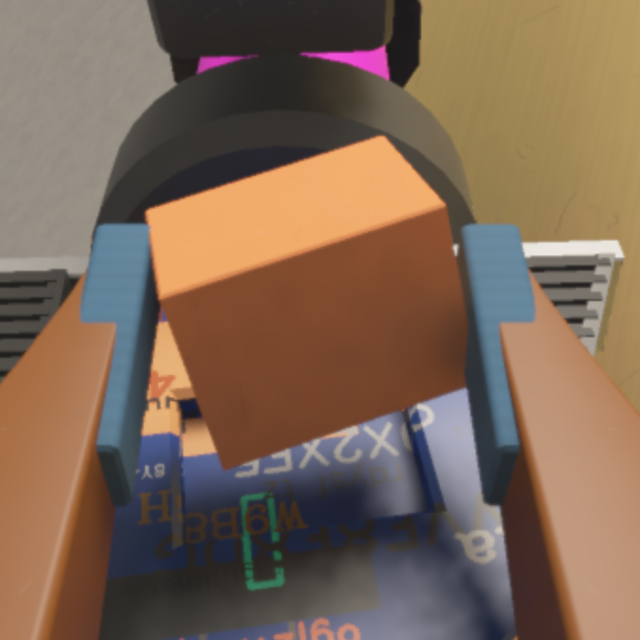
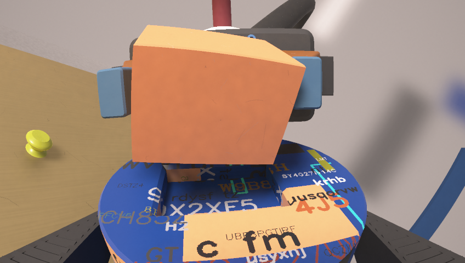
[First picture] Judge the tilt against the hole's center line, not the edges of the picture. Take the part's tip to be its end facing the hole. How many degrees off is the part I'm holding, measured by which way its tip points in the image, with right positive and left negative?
11°
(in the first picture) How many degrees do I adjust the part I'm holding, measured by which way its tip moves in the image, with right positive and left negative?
-11°
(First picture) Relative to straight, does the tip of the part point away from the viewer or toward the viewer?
toward
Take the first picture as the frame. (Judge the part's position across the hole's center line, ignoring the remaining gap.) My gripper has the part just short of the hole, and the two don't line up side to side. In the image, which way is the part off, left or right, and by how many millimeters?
Right, 4.9 mm
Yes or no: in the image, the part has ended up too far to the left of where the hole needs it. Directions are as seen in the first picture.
No
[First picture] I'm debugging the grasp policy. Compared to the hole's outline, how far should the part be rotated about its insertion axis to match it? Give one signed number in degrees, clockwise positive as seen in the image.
7°
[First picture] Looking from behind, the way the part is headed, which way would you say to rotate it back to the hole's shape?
Clockwise.
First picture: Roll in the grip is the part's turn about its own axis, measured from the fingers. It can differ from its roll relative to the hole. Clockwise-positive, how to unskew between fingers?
+13°
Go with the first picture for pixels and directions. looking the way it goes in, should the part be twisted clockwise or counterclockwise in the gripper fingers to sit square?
clockwise
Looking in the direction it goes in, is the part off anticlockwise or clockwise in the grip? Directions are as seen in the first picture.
anticlockwise
